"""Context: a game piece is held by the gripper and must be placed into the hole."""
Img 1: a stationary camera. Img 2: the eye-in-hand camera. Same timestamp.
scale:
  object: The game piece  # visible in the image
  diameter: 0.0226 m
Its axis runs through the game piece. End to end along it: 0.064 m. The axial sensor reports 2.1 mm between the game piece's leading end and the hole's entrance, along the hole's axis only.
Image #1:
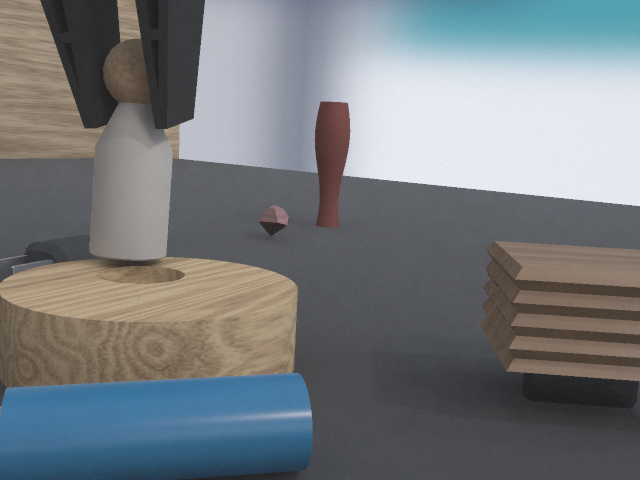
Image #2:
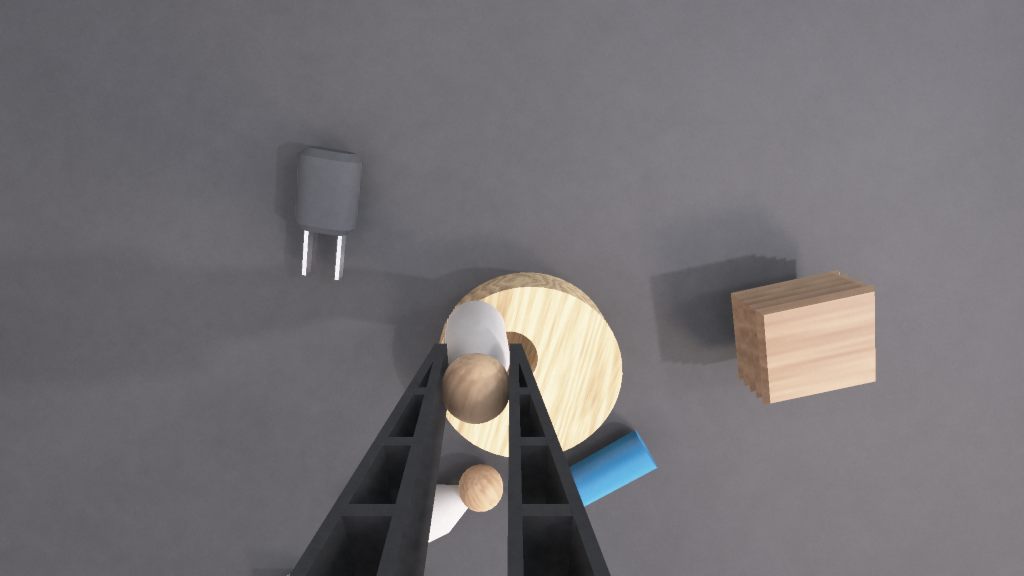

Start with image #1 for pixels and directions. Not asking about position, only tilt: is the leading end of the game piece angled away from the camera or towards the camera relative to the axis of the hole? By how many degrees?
1 deg towards

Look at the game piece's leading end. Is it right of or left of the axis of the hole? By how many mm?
3.8 mm left

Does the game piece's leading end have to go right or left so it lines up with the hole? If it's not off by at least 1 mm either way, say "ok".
right

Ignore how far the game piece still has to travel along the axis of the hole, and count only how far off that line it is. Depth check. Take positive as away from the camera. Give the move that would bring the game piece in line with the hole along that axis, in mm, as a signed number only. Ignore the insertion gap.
-18.6

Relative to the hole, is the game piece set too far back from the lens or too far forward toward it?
Too far back from the lens, 18.6 mm.

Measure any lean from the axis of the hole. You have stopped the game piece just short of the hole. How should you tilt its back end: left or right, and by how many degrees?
Left, 3°

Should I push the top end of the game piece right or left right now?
Left
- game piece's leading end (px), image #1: (128, 254)
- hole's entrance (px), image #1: (141, 274)
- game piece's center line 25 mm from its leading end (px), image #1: (133, 171)
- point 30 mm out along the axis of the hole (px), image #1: (143, 166)
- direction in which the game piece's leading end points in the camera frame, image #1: [-0.09, 0.99, 0.11]
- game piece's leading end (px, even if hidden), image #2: (475, 328)
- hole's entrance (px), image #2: (508, 359)
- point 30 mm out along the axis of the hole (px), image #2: (511, 395)
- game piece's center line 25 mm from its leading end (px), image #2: (475, 351)
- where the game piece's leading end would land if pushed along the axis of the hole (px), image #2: (475, 326)
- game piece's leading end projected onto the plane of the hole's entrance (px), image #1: (128, 261)
